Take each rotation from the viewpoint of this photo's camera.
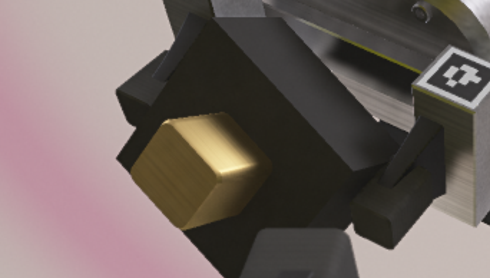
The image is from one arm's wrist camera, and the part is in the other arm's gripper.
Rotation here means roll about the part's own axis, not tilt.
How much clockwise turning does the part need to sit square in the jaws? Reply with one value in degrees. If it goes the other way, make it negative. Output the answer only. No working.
-24
